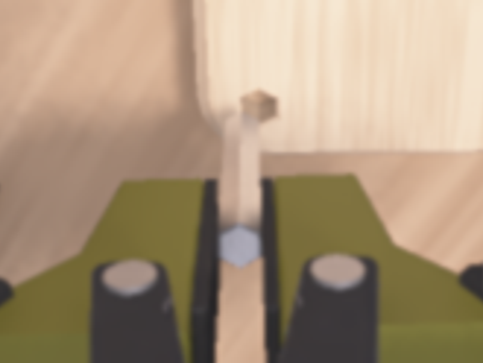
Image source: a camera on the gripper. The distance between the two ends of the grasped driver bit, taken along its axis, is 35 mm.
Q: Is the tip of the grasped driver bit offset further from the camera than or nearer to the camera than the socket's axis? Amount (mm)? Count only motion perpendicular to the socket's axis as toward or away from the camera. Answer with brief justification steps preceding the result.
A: Tip at [242, 128], socket at [258, 109]
Gap along the axis ≈ 5.0 mm
Pushed straight in, it lands at [242, 109]
Its miss has a component of 0.1 px further from the camera
Scale that way ≈ 5.6 px/mm
Offset = 0.1 / 5.6 = 0.0 mm
Final answer: 0.0 mm
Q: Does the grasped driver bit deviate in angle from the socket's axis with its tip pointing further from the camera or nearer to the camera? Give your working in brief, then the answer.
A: If it were straight, the grasped driver bit would be seen about 35° from end-on
It's seen about 21° from end-on
Its rear end leans 35 - 21 = 14° nearer to the camera, so its tip points further from the camera
Final answer: further
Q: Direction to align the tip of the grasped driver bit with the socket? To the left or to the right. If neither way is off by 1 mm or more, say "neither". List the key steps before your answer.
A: Tip at [242, 128], socket at [258, 109]
Gap along the axis ≈ 5.0 mm
Pushed straight in, it lands at [242, 109]
Its miss has a component of 16.2 px to the left
Scale that way ≈ 6.59 px/mm
Offset = 16.2 / 6.59 = 2.5 mm
Final answer: right
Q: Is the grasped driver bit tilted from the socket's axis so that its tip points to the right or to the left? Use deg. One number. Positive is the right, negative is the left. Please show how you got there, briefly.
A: Tip at [242, 128]
30 mm back along its center line: [240, 223]
If it were straight, that would be at [238, 276]
The difference has a component of 1.3 px to the right
At about 8.58 px/mm, that's 1.3 / 8.58 = 0.2 mm
Its rear end leans asin(0.2 / 30) = 0° that way
Final answer: 0
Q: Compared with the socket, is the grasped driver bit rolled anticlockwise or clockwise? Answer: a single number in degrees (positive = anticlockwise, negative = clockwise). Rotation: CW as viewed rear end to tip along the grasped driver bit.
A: 1
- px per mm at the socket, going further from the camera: 5.6
